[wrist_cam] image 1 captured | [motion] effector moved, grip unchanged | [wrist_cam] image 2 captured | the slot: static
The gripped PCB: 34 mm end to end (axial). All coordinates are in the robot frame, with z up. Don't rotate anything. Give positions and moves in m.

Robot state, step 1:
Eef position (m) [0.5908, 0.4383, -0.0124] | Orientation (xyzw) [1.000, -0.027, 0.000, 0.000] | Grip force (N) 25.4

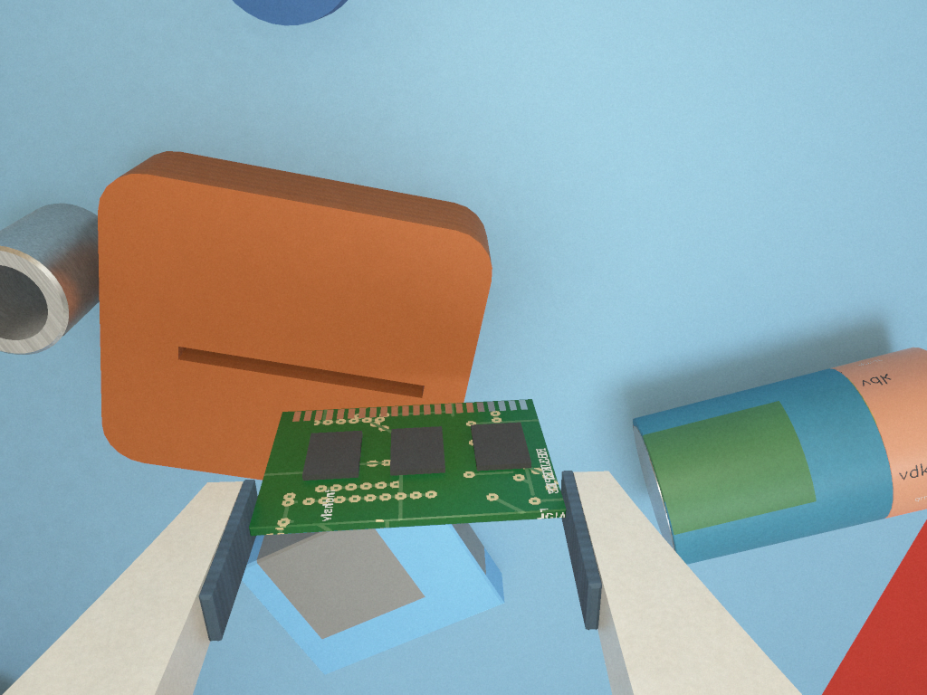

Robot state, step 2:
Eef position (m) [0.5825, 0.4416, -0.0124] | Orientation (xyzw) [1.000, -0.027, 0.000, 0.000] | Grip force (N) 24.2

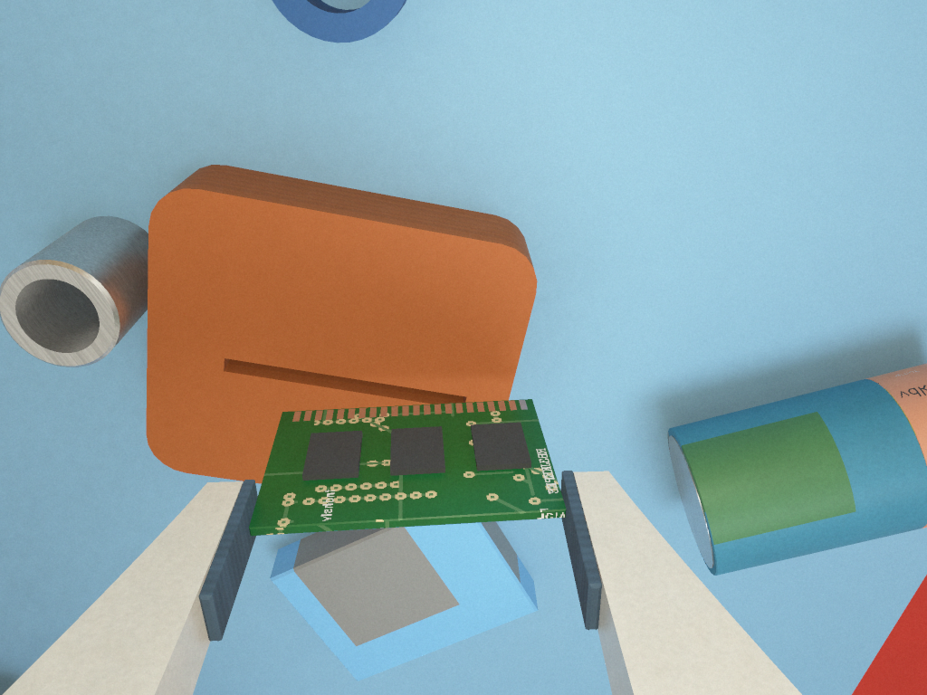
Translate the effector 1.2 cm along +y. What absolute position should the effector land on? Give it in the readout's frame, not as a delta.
[0.5825, 0.4536, -0.0124]

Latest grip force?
24.2 N

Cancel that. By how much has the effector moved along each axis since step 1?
[-0.0083, 0.0033, 0.0000]
